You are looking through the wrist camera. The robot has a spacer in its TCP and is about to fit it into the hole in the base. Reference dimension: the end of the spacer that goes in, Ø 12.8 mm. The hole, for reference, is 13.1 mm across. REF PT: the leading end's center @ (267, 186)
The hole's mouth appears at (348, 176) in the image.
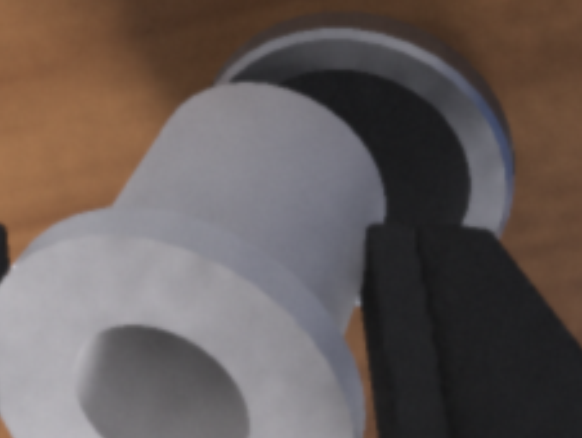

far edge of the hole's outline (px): (321, 272)
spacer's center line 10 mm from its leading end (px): (207, 308)
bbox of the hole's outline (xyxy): [230, 70, 470, 278]
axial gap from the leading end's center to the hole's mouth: 1.9 mm
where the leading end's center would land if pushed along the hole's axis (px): (273, 167)
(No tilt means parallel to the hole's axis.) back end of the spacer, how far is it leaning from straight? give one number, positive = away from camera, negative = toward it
+4°
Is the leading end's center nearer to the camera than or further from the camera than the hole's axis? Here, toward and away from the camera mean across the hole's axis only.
further
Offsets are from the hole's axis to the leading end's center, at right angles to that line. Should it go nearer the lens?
Yes
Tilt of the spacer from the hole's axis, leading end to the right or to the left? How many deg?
6 deg right
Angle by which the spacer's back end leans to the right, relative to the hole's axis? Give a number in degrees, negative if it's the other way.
-6
